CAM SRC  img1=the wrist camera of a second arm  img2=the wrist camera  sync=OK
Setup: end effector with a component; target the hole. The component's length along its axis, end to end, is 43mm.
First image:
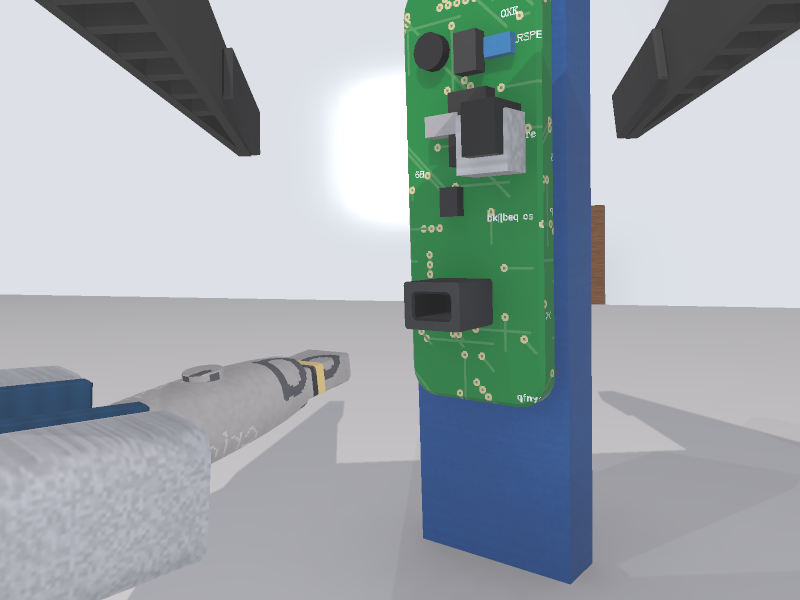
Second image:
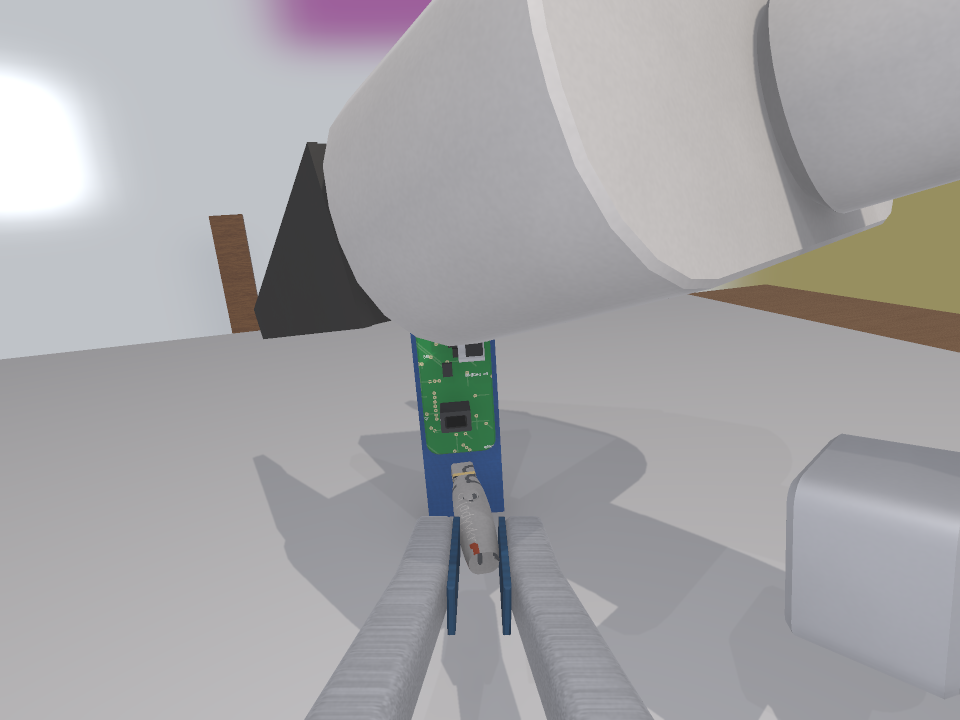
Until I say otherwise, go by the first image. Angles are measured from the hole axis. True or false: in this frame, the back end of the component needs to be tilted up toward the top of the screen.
True
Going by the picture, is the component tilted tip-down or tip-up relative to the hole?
tip-up
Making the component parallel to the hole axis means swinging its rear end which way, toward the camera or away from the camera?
Away
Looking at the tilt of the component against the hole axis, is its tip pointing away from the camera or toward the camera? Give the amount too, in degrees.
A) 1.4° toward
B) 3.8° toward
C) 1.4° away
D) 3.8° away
D
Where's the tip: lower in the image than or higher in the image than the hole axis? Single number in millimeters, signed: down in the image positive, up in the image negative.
5.5
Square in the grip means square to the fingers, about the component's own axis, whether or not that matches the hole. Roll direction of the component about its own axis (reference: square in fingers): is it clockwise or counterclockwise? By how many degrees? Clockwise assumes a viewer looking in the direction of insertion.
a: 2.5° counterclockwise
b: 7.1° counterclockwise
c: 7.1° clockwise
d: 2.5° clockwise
a
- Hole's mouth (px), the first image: (431, 306)
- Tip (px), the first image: (332, 363)
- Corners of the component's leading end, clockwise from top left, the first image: (313, 349), (348, 352), (351, 377), (316, 373)
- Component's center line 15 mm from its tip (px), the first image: (253, 396)
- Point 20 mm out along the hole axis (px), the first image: (349, 320)
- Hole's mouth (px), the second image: (455, 421)
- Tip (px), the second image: (461, 467)
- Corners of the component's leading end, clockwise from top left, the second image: (451, 463), (470, 461), (471, 470), (452, 472)
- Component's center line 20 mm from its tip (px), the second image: (470, 505)
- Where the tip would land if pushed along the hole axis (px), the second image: (459, 435)
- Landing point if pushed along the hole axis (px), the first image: (436, 339)
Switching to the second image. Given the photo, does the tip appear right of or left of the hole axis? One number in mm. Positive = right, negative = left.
0.9
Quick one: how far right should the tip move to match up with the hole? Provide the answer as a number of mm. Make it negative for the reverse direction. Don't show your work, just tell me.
-0.9
